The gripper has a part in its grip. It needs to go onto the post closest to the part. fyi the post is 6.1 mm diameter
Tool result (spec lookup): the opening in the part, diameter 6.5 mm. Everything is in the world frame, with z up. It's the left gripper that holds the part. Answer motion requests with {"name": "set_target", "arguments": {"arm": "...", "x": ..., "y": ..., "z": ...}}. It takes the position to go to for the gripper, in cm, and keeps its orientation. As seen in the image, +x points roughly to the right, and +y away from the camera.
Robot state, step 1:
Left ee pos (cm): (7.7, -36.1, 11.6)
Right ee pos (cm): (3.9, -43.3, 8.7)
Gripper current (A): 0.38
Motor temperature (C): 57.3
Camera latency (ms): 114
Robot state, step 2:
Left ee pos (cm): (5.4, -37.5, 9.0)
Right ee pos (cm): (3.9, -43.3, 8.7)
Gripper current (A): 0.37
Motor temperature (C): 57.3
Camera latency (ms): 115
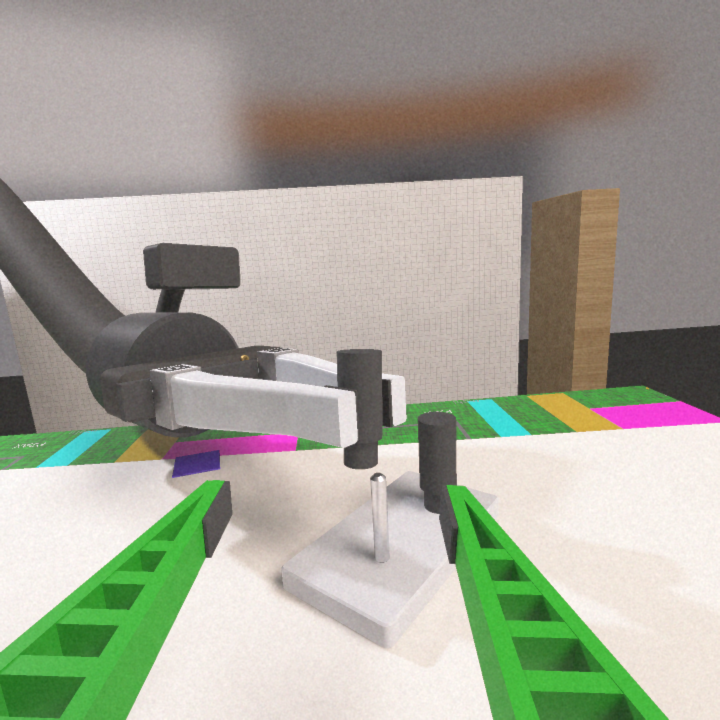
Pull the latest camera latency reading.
115 ms
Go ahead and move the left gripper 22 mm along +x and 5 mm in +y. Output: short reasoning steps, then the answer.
Now at (5.4, -37.5, 9.0)
Move by (2.2, 0.5, 0.0)
x: 5.4 + 2.2 = 7.6
y: -37.5 + 0.5 = -37.0
z: 9.0 + 0.0 = 9.0
Answer: {"name": "set_target", "arguments": {"arm": "left", "x": 7.6, "y": -37.0, "z": 9.0}}
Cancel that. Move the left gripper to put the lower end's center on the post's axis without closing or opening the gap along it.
{"name": "set_target", "arguments": {"arm": "left", "x": 6.0, "y": -38.2, "z": 9.0}}
